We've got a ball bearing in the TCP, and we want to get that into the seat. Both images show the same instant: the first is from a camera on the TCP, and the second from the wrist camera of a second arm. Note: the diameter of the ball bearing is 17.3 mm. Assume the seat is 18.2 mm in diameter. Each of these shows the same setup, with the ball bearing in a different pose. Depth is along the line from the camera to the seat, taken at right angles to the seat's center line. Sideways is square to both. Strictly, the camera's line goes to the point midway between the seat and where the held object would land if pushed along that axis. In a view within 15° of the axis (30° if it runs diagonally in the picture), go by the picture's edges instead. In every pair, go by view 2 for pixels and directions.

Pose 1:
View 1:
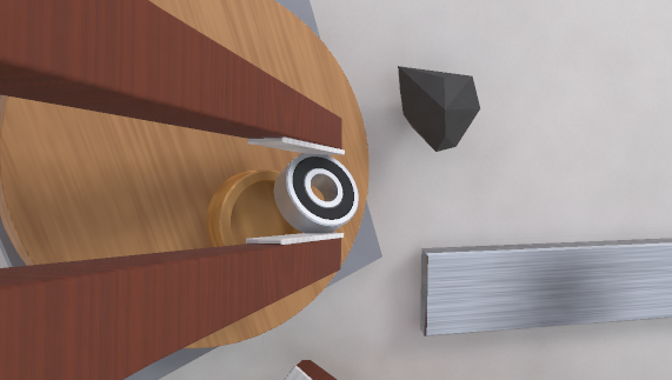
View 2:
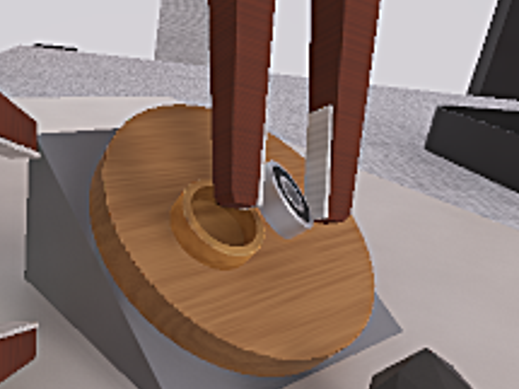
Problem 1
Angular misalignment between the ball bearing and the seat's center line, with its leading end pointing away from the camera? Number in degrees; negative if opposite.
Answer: -18

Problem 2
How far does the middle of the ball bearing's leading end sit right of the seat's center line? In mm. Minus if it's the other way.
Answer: 6

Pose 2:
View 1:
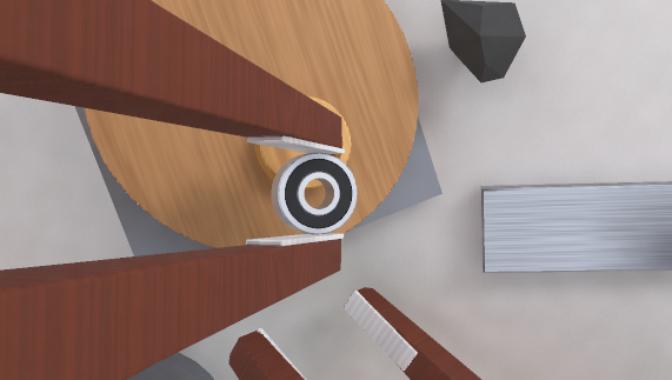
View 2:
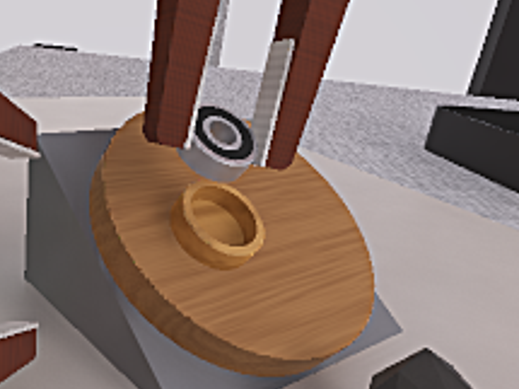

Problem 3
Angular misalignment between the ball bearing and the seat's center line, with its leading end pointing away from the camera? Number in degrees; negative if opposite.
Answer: 2

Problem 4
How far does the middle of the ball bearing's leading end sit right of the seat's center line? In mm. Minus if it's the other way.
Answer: -12

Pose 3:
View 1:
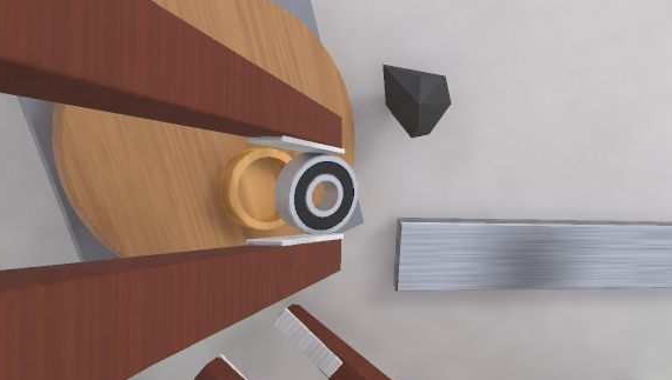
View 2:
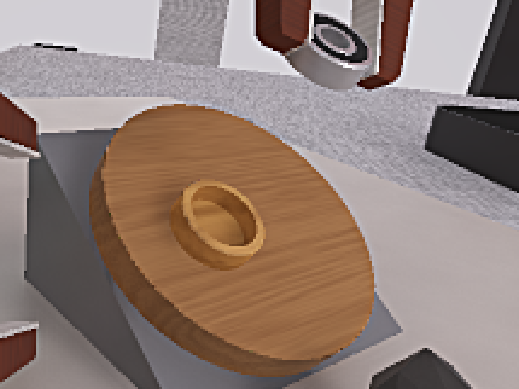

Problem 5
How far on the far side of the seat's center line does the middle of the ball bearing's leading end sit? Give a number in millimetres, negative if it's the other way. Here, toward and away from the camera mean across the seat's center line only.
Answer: 9

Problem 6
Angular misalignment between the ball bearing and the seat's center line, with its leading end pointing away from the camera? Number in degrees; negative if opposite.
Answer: 3

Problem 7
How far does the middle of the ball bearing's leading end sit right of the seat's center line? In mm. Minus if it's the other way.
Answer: -6

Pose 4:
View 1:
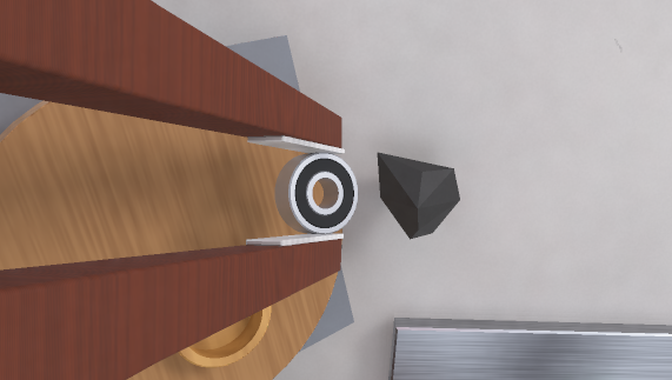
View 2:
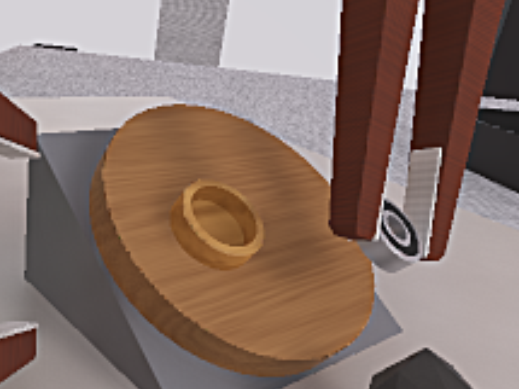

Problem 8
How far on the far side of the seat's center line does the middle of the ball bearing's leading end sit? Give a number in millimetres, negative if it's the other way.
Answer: 16

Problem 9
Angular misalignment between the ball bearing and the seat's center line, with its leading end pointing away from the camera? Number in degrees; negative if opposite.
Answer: -4

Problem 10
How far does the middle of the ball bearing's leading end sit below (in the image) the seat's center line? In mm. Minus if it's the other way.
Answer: 28

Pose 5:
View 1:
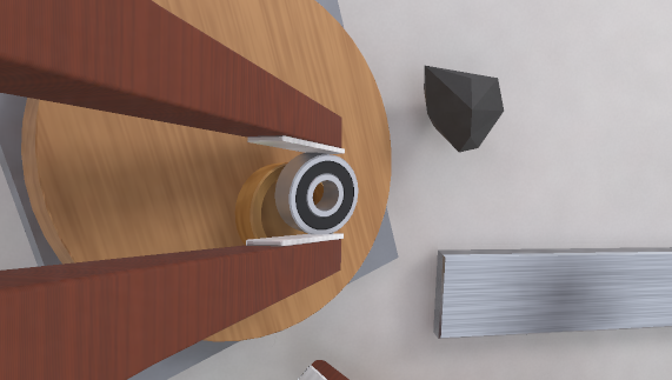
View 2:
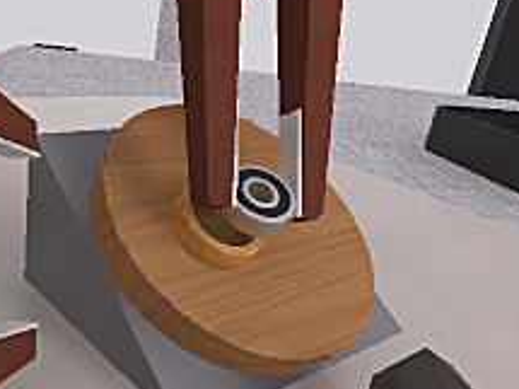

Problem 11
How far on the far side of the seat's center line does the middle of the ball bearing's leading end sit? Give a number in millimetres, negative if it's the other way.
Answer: 3

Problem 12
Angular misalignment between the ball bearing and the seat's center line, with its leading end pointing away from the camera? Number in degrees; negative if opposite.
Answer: 6

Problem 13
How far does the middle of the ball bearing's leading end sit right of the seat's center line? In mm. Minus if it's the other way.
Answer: 3

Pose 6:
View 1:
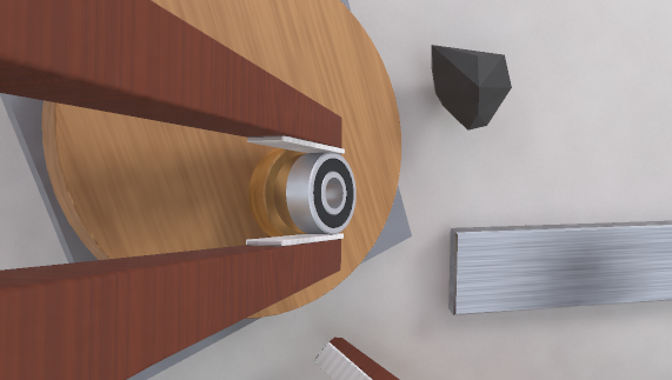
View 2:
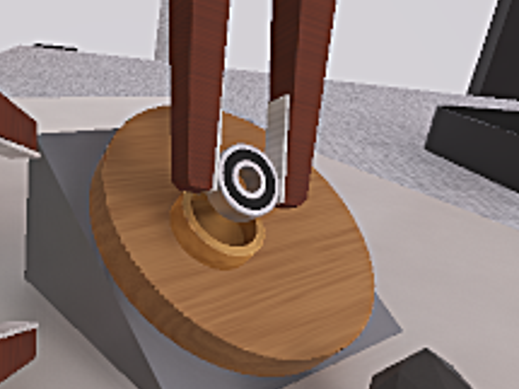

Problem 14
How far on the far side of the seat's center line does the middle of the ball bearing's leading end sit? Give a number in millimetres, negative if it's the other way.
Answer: 2

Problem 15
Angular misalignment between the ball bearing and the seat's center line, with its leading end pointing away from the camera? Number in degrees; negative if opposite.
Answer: 15

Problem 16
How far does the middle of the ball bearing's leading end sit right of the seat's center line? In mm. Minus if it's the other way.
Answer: -3
